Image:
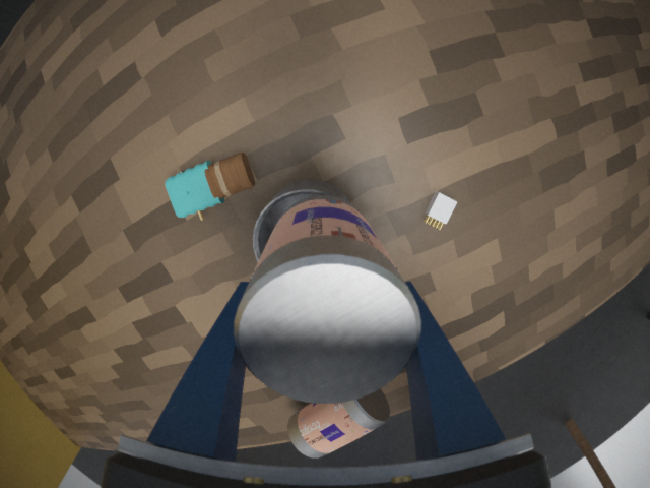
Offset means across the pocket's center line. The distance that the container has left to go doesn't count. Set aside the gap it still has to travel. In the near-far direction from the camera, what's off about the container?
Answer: It's too near the camera.
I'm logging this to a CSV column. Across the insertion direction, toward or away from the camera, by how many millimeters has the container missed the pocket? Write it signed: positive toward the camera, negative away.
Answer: 4.2
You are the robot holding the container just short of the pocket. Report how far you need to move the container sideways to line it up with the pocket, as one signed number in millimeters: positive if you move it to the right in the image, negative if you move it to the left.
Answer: -9.4 mm
